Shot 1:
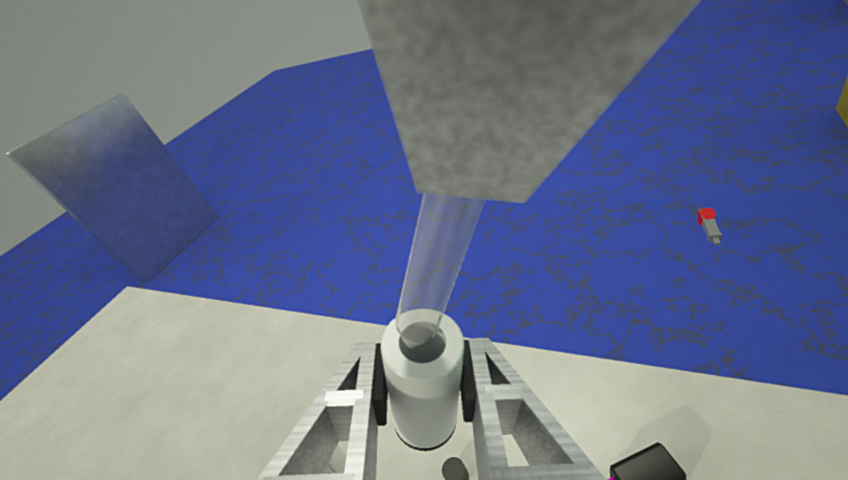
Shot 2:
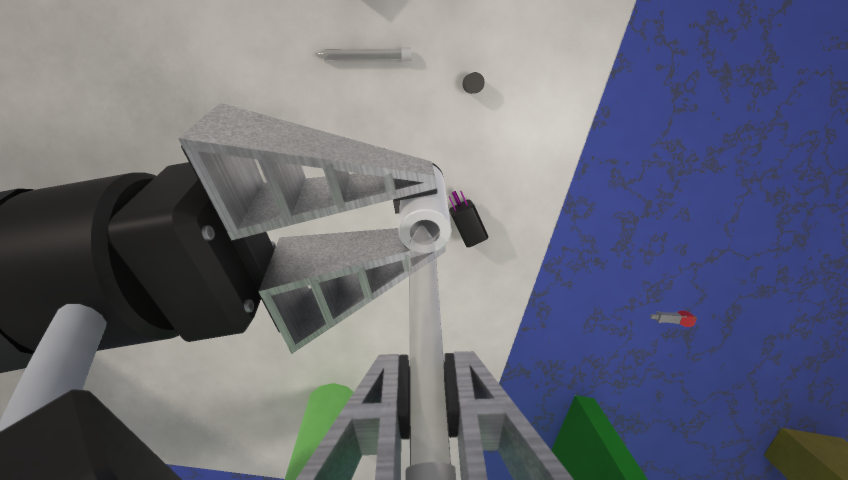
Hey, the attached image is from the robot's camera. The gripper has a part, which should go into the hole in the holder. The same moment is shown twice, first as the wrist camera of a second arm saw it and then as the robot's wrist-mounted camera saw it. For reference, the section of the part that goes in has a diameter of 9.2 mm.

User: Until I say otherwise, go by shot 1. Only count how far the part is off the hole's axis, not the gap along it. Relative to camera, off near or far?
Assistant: Near
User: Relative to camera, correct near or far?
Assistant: Far
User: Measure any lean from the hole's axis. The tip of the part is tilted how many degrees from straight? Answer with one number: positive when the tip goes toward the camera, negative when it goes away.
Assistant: -1.8°
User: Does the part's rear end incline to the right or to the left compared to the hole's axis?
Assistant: right
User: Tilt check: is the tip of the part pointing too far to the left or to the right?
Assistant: left
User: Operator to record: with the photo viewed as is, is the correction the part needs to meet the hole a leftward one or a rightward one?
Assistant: Rightward
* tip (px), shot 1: (410, 343)
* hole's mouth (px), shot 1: (422, 341)
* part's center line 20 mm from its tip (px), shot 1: (426, 289)
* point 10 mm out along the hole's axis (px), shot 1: (421, 315)
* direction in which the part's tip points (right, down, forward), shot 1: [-0.17, 0.70, 0.69]
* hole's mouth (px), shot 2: (425, 232)
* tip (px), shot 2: (421, 227)
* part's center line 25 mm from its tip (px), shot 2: (423, 283)
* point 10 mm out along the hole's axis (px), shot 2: (425, 249)
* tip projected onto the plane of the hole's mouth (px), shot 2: (421, 226)
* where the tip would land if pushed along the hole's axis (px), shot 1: (411, 345)
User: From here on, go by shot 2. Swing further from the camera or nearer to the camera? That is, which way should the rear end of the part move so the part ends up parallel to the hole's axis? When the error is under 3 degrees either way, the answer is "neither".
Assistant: nearer
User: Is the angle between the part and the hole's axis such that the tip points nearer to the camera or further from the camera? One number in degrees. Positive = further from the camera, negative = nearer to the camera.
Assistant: -11.0
